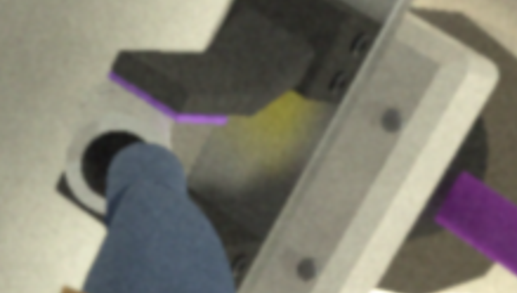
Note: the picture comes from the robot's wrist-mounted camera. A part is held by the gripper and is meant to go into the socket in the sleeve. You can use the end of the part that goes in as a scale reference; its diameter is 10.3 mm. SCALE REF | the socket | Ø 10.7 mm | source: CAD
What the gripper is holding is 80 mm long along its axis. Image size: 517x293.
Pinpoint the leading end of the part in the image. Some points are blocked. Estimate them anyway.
(146, 177)

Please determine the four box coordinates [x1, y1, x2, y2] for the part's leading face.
[110, 143, 182, 211]

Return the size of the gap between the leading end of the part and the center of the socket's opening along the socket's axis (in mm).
14.6 mm

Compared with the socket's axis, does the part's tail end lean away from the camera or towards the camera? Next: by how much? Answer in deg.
Towards, 0.3 degrees

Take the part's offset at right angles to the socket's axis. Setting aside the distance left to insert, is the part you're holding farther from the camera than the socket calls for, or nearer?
Nearer

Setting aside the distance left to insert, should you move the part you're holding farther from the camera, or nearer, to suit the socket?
Farther

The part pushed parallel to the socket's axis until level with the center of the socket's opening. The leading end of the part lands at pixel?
(146, 146)

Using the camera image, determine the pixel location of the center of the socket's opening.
(118, 165)

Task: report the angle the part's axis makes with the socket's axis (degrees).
0.3 degrees
